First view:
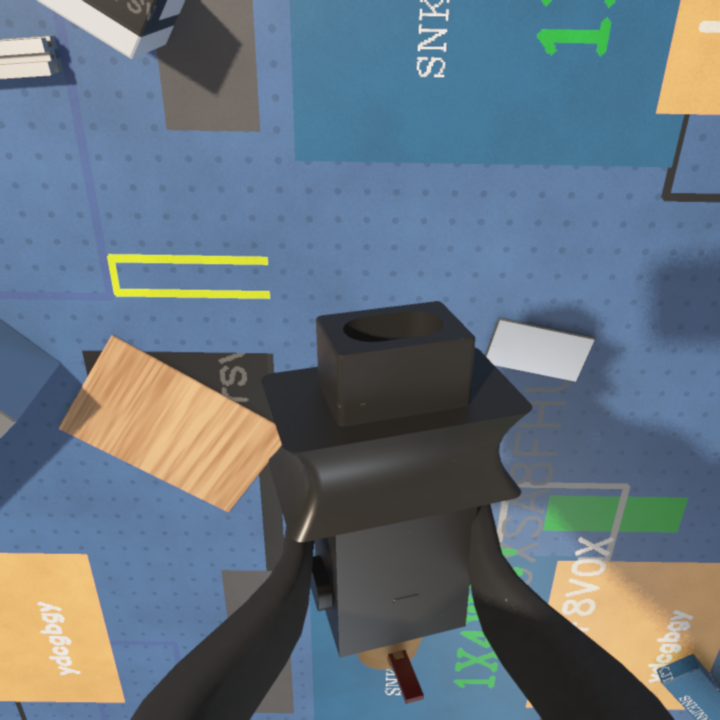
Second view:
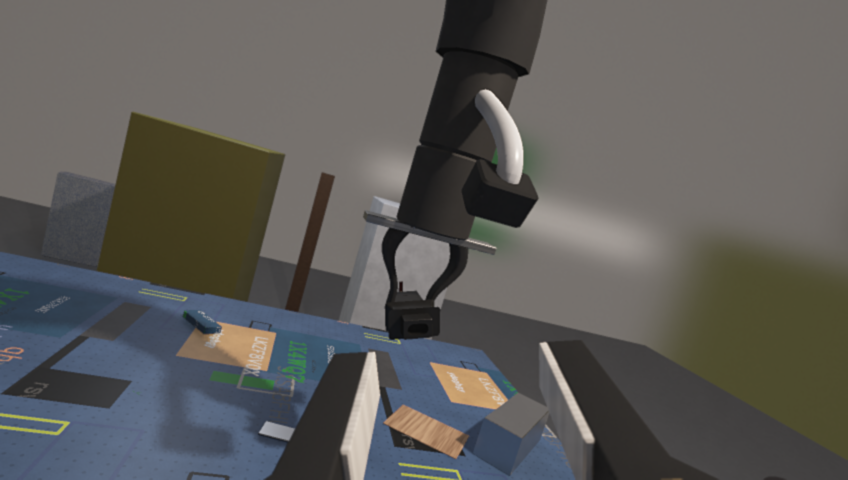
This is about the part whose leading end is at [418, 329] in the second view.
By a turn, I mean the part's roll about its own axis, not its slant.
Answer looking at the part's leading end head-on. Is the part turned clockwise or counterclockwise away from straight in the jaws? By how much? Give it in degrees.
16 deg counterclockwise
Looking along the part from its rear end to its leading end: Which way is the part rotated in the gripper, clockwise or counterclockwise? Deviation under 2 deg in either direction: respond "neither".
Clockwise
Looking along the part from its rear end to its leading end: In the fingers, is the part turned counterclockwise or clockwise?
Clockwise
